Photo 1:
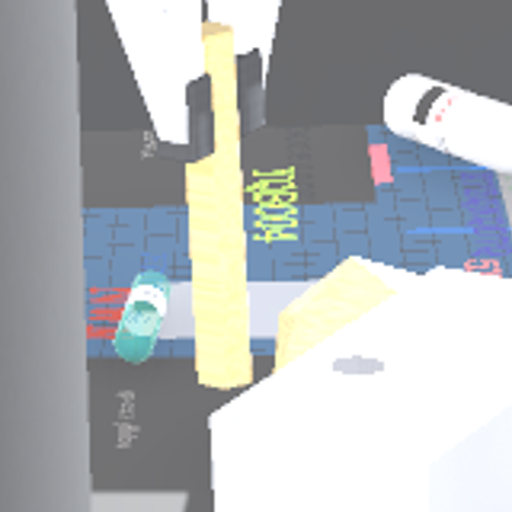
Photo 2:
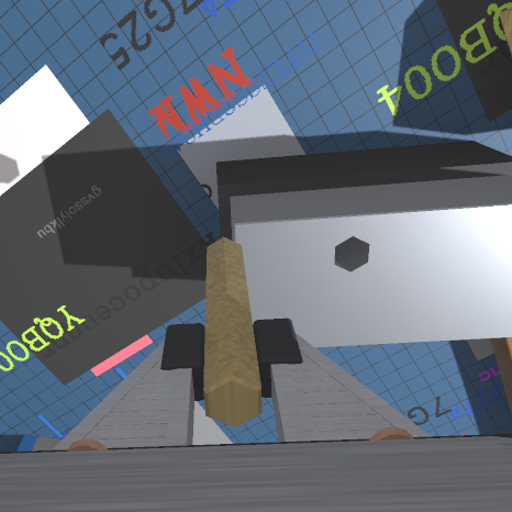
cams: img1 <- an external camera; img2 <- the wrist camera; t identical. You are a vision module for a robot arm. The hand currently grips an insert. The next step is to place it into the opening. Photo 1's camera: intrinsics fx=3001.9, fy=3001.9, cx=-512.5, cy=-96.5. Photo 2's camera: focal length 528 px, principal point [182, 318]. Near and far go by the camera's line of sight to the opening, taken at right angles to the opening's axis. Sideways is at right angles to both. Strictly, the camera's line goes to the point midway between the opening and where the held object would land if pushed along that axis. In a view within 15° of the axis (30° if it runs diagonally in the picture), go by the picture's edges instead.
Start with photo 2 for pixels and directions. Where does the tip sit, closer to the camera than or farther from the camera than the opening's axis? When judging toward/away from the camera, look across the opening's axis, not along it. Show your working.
Photo 2: tip at [224, 254], opening at [351, 254]
Photo 1: tip at [225, 379], opening at [357, 365]
Let g be the gap along the axis, d the offset away from photo 2's camera, and s the offset to the right in photo 2
s ≈ -34.1 mm
In photo 2 it looks -18.9 mm out along the axis: 0.44 g + 0.88 d + 0.21 s = -18.9
In photo 1 it looks -2.6 mm out along the axis: 0.92 g - 0.07 d + 0.37 s = -2.6
Solving: g = 9.5 mm, d = -18.1 mm
Answer: Closer

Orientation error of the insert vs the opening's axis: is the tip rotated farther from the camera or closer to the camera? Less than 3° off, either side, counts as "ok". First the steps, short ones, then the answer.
If it were straight, the insert would be seen about 21° from end-on
It's seen about 21° from end-on
Its rear end leans 21 - 21 = 0°
Answer: ok

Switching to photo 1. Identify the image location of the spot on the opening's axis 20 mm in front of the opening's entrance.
[353, 270]

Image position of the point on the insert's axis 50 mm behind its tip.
[211, 128]

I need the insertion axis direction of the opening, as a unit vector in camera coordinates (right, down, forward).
[0.10, 0.97, 0.22]

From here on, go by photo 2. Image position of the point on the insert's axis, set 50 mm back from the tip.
[229, 345]

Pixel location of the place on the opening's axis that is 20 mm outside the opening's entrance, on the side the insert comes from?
[369, 281]

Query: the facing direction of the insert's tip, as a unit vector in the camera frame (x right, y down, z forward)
[0.05, -0.47, 0.88]

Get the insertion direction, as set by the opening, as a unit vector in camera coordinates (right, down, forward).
[0.04, -0.47, 0.88]

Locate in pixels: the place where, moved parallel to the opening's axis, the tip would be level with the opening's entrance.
[223, 243]

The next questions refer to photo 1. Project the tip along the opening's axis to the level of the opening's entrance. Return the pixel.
[227, 426]
